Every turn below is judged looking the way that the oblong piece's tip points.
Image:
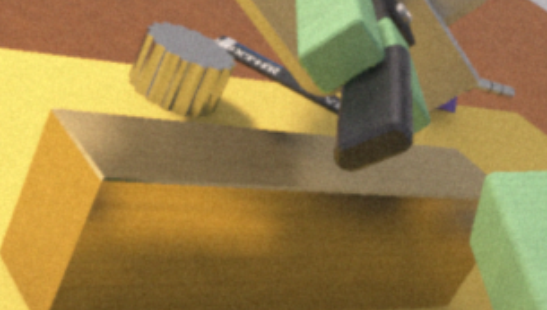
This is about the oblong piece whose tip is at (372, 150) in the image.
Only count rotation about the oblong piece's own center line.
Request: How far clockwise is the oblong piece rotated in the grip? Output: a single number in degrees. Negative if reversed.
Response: -7
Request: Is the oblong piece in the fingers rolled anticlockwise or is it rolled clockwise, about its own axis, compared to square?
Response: Anticlockwise
